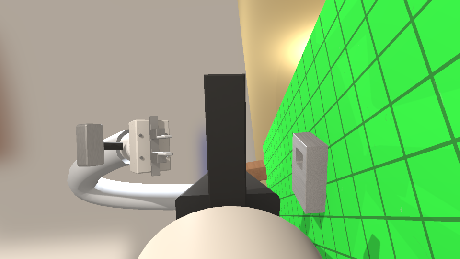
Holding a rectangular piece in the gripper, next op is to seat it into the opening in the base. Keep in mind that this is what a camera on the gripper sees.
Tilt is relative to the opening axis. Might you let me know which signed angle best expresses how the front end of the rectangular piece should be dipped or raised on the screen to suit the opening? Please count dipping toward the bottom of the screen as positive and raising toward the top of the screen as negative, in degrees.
+6.2°

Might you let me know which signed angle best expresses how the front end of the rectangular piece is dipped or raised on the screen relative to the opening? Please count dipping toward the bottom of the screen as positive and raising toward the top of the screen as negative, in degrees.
-6.2°

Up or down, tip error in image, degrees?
Up 6.2°

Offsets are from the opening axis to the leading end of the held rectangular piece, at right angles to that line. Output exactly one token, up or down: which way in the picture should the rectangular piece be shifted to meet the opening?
up
